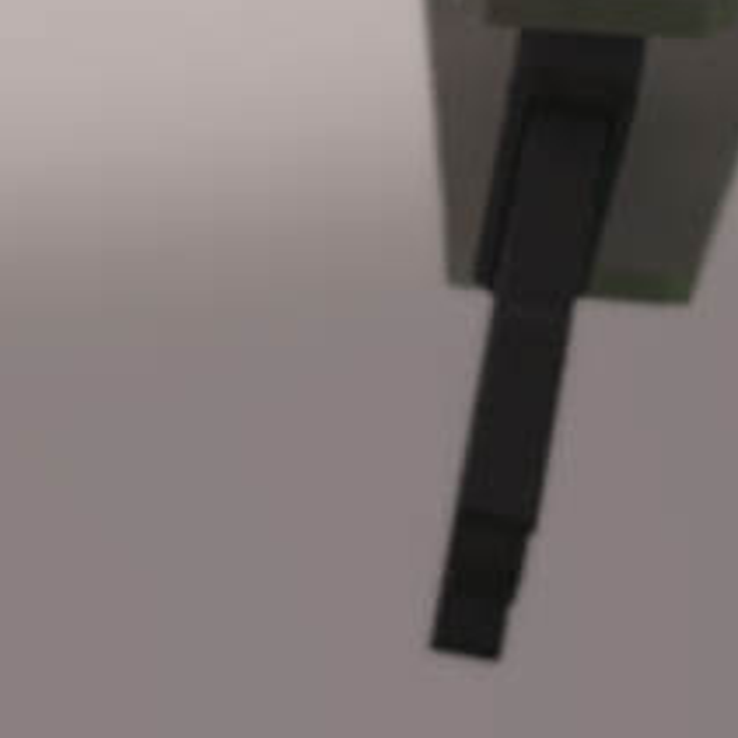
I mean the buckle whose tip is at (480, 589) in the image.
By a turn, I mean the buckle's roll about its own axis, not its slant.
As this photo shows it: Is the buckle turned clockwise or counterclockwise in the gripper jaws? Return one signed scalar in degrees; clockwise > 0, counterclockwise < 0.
5.2
